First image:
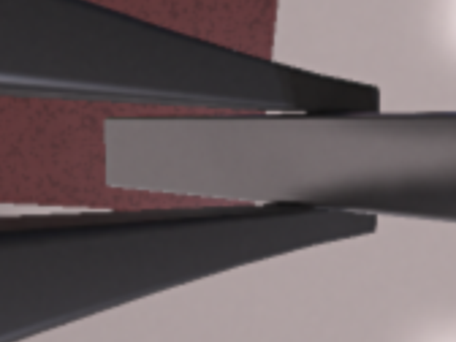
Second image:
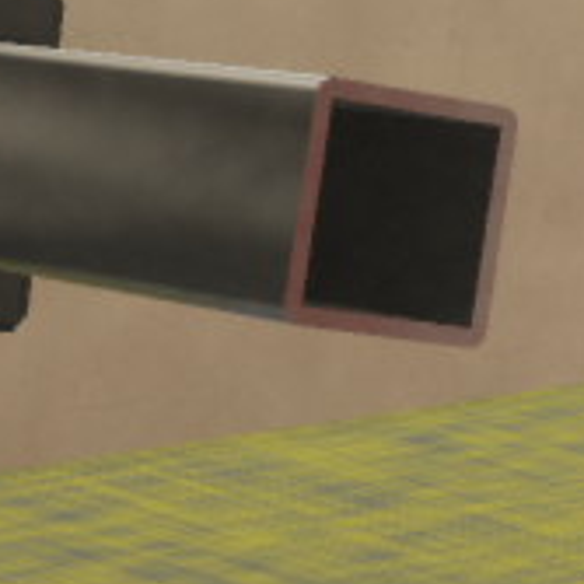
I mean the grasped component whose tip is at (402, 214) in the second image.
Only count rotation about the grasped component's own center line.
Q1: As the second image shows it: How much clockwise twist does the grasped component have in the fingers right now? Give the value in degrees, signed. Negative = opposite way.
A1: 2

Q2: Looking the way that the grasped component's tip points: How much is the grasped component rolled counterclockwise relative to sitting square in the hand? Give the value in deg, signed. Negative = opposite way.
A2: 2

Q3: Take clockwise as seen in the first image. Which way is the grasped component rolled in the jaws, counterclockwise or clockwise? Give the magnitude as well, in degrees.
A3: 2° counterclockwise

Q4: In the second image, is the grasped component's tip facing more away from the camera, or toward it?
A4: toward
